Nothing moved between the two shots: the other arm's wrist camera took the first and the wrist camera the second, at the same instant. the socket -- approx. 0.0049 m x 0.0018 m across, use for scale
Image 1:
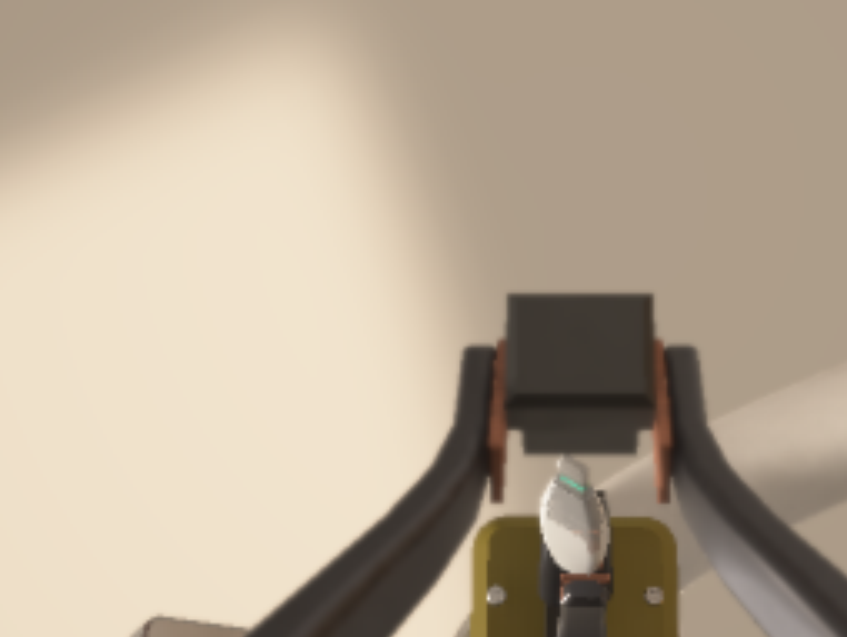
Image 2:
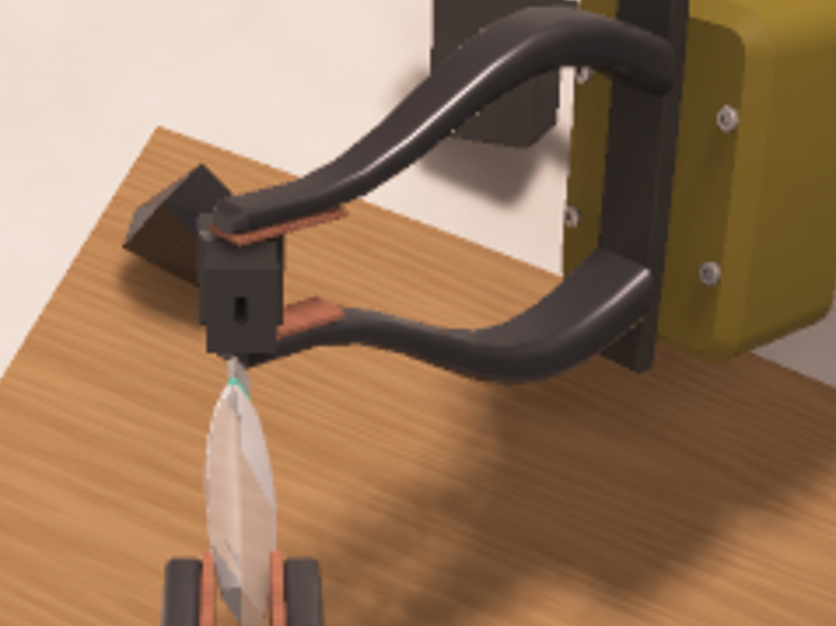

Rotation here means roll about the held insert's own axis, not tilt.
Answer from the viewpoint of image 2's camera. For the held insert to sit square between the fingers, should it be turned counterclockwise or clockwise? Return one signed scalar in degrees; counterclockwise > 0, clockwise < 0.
-32
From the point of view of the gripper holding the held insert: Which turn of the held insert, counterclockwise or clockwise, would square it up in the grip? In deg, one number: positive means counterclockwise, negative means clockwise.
-32
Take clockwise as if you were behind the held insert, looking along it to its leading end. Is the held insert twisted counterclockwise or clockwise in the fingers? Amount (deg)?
counterclockwise, 32°
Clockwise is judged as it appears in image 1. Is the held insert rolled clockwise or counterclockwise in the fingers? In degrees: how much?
clockwise, 32°
